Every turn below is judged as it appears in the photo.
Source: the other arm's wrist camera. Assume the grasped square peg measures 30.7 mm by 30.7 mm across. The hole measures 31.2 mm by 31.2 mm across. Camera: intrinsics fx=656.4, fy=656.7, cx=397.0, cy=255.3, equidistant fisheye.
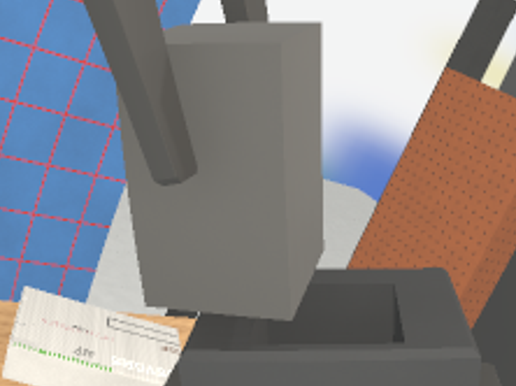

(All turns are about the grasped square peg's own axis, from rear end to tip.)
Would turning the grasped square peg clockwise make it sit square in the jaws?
yes
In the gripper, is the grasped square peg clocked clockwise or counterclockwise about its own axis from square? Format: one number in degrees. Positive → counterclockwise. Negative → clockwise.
8.0
